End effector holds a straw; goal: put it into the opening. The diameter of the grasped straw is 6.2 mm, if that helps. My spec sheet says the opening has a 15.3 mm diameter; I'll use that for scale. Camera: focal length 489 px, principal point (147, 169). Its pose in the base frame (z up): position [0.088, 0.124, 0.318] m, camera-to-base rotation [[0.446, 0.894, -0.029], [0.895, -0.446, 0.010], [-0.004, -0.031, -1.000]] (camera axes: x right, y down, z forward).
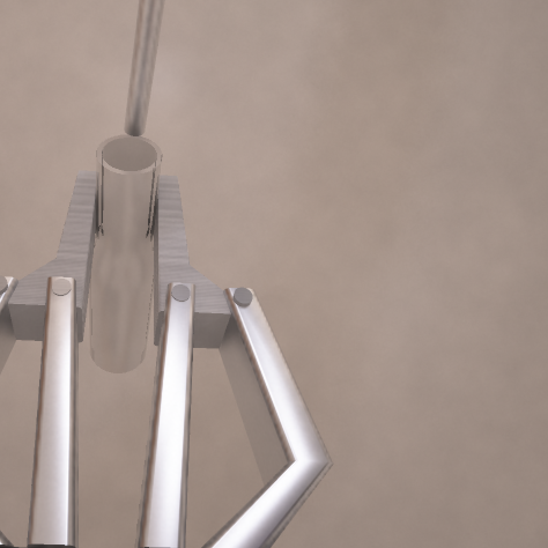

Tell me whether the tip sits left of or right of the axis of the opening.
right
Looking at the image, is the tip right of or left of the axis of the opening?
right
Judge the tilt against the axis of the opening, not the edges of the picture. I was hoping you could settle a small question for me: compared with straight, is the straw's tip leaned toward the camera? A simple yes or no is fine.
No
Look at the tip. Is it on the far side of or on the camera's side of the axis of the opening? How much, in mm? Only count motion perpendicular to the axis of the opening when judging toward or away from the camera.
9.3 mm to the far side
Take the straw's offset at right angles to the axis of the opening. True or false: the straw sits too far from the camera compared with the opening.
True
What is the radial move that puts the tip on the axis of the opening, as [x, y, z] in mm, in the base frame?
[4.9, -3.7, 7.0]
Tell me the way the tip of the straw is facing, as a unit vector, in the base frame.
[0.58, -0.43, -0.69]
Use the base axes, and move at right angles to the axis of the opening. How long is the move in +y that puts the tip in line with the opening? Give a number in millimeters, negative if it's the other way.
-3.7
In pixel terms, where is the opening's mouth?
(129, 153)
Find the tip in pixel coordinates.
(134, 129)
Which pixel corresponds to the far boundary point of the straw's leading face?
(134, 123)
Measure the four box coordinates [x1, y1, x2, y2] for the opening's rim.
[101, 137, 156, 171]
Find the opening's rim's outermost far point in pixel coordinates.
(130, 137)
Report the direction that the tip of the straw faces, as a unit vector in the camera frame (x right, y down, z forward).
[-0.13, 0.73, 0.67]
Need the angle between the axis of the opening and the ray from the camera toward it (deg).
52
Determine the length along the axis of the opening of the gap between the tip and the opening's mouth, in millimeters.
1.8
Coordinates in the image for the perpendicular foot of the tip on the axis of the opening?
(129, 148)
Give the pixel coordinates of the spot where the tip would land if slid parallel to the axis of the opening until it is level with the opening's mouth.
(134, 134)
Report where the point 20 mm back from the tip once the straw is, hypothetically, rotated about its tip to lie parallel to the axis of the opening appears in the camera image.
(138, 67)
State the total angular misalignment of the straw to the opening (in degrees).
4
